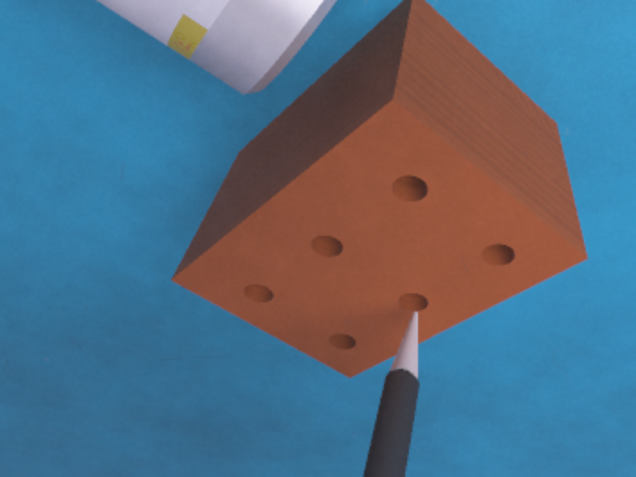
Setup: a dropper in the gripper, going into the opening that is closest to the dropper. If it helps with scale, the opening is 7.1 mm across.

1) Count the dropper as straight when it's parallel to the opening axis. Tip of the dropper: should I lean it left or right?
Left.

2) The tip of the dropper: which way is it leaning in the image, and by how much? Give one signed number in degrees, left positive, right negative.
-5°

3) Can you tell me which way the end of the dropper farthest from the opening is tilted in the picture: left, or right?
Left

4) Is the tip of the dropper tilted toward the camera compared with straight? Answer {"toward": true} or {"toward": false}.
{"toward": false}

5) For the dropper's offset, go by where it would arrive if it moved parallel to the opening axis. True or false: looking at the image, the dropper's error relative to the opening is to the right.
True

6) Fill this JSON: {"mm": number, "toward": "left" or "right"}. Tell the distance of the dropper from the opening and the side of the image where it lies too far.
{"mm": 1, "toward": "right"}

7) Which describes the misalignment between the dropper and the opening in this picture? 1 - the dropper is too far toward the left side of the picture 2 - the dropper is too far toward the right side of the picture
2
